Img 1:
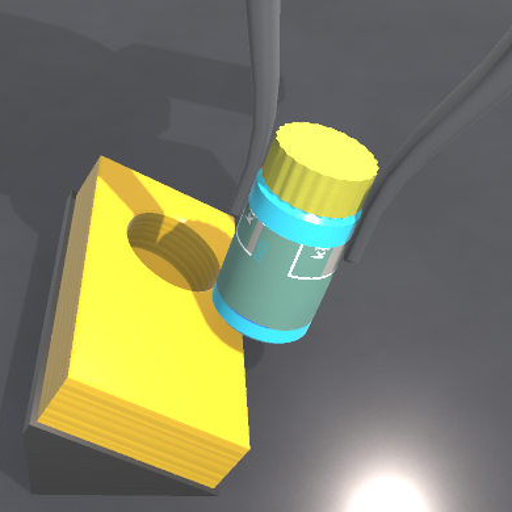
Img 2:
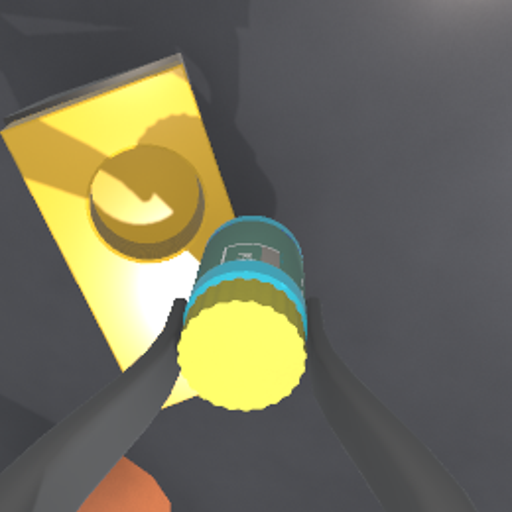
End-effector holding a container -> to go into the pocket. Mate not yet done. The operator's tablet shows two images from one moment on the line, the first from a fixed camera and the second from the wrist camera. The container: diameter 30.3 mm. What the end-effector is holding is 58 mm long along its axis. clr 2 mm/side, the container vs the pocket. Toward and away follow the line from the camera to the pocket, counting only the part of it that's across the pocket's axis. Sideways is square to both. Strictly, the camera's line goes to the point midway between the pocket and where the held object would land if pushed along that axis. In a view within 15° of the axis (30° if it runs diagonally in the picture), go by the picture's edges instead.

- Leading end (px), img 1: [258, 312]
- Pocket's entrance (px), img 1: [175, 248]
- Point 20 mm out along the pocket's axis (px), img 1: [207, 204]
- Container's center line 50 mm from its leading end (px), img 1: [317, 174]
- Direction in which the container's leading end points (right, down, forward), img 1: [-0.26, 0.82, 0.51]
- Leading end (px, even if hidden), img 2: [252, 261]
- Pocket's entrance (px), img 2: [148, 206]
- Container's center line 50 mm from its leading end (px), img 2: [243, 341]
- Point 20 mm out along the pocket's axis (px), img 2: [150, 226]
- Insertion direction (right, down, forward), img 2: [-0.18, -0.45, 0.87]
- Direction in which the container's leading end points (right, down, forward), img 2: [0.06, -0.49, 0.87]
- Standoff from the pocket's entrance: 8.5 mm
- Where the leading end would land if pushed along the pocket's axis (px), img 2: [247, 252]
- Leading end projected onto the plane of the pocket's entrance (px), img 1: [243, 330]
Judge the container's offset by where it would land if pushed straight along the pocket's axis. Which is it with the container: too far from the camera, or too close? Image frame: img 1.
Too close to the camera, 12.8 mm.
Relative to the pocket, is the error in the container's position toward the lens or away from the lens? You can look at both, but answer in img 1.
Toward the lens
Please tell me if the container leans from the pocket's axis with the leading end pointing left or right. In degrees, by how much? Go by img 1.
Right, 13°
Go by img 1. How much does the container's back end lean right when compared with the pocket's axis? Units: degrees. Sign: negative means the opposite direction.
-13
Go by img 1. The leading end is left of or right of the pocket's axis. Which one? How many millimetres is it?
Right, 31.9 mm
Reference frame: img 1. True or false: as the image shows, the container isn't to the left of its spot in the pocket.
True
